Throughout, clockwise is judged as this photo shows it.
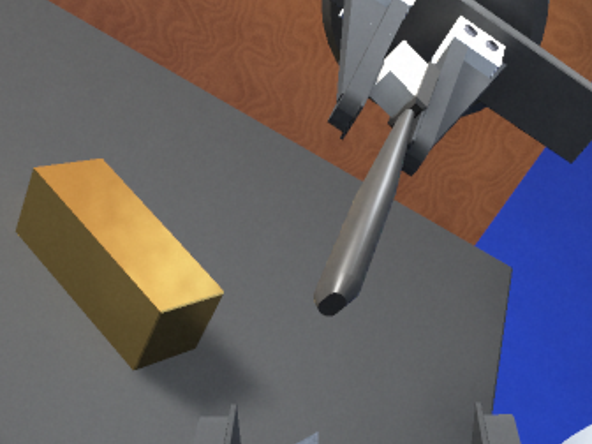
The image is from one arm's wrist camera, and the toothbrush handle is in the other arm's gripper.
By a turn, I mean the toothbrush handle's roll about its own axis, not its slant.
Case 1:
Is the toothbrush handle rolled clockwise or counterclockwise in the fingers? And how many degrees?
12.4 degrees clockwise
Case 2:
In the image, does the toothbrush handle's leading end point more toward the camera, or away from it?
toward
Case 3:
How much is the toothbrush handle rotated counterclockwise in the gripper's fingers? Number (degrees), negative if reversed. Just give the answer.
-12.4
